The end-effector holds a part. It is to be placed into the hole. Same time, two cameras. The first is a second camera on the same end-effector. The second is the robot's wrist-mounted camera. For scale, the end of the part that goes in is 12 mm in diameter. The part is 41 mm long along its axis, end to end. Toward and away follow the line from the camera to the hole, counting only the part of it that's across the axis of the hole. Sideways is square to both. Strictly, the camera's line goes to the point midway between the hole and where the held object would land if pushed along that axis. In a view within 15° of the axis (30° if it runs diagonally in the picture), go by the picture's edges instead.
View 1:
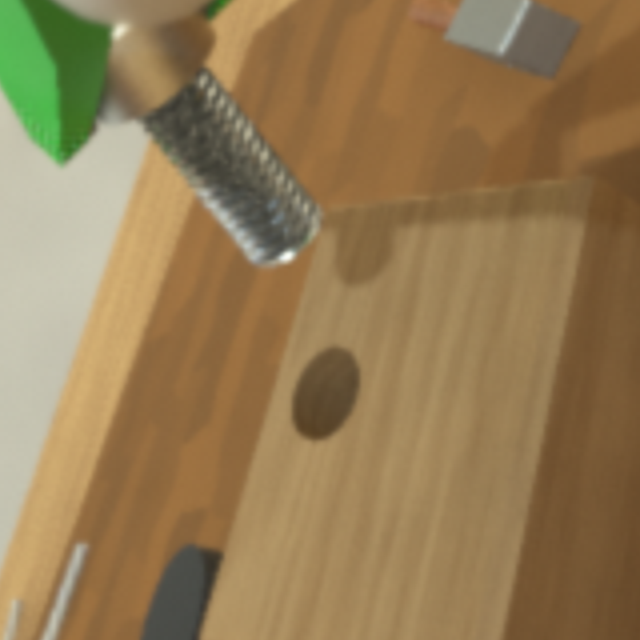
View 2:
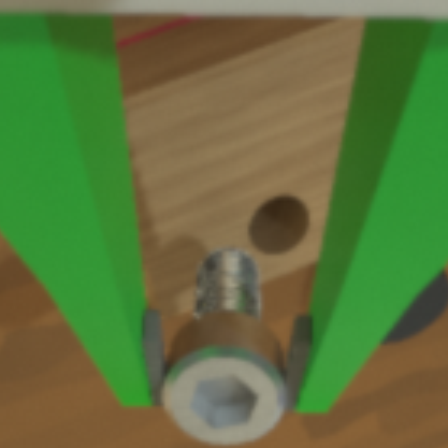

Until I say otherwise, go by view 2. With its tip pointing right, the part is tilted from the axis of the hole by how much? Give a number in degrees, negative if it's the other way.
15
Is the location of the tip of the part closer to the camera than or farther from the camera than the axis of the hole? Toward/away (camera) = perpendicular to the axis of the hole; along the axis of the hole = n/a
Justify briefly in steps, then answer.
View 2: tip at (228, 273), hole at (279, 225)
View 1: tip at (287, 236), hole at (324, 393)
Let g be the gap along the axis, d the offset away from view 2's camera, and s the offset to the right in view 2
s ≈ -13.4 mm
In view 2 it looks 0.7 mm out along the axis: 0.56 g + 0.83 d + 0.05 s = 0.7
In view 1 it looks 12.6 mm out along the axis: 0.79 g + 0.51 d - 0.33 s = 12.6
Solving: g = 16.5 mm, d = -9.4 mm
Answer: Closer
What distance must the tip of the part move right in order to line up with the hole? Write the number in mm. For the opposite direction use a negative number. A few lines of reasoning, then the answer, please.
Tip at (228, 273), hole at (279, 225)
Gap along the axis ≈ 16.3 mm
Pushed straight in, it lands at (203, 235)
Its miss has a component of 66.8 px left
Scale that way ≈ 4.97 px/mm
Offset = 66.8 / 4.97 = 13.4 mm
Answer: 13.4
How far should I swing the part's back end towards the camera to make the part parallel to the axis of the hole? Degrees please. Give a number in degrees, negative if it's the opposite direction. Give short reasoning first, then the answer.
Tip at (228, 273)
30 mm back along its center line: (225, 362)
If it were straight, that would be at (285, 362)
The difference has a component of 28.9 px closer to the camera
At about 4.76 px/mm, that's 28.9 / 4.76 = 6.1 mm
Its back end leans asin(6.1 / 30) = 12° that way, so its tip points farther from the camera
Answer: -12
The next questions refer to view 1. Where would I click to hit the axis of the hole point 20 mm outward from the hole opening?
(211, 335)
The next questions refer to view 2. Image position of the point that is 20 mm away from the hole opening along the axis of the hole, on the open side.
(316, 271)
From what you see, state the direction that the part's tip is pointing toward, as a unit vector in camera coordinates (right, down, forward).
[0.06, -0.59, 0.80]
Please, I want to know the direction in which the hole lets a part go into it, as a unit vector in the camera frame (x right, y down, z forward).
[-0.27, -0.59, 0.76]
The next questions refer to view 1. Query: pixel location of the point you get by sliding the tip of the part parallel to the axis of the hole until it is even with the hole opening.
(375, 286)
